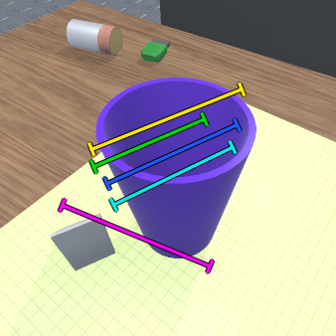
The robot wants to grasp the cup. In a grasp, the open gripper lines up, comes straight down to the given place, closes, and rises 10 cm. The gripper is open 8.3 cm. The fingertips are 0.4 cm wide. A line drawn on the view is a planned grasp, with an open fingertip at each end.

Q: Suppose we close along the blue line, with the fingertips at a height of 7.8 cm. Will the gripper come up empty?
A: No.
